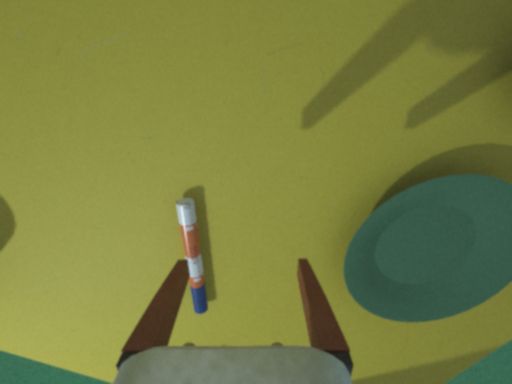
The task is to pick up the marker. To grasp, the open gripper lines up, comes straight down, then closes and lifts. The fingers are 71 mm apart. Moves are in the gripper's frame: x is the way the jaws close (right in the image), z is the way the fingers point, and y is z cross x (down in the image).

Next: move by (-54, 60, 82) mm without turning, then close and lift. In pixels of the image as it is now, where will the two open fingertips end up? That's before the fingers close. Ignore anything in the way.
(163, 257) and (231, 257)

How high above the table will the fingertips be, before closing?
7 mm

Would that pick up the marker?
Yes.

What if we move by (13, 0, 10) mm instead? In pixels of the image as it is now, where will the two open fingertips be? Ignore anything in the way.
(210, 257) and (314, 256)

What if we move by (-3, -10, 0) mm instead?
(182, 254) and (293, 254)
